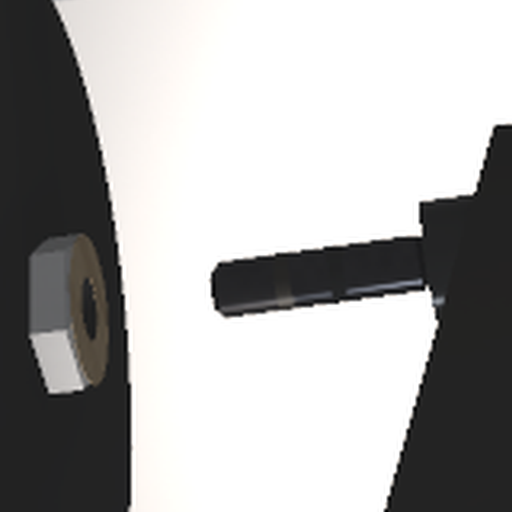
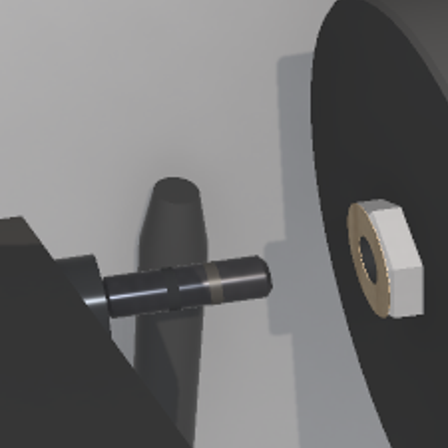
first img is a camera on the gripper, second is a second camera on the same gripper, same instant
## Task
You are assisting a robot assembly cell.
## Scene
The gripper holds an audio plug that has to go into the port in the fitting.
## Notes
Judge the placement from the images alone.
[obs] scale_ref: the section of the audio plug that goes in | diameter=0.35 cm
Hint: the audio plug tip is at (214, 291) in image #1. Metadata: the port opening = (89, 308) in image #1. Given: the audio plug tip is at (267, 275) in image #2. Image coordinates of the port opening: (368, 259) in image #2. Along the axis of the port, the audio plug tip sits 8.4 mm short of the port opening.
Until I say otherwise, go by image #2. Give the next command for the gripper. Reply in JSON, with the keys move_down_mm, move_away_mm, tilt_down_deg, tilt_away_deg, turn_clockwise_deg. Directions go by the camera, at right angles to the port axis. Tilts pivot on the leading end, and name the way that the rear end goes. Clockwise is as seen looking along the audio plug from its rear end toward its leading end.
{"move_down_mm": -0.1, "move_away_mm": 0.0, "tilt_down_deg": 0, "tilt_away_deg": 0, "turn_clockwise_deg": 0}
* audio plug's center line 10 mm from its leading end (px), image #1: (367, 270)
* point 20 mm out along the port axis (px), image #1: (392, 266)
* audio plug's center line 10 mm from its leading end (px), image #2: (148, 291)
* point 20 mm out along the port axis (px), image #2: (129, 293)
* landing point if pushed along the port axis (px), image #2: (369, 261)
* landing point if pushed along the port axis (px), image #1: (88, 308)
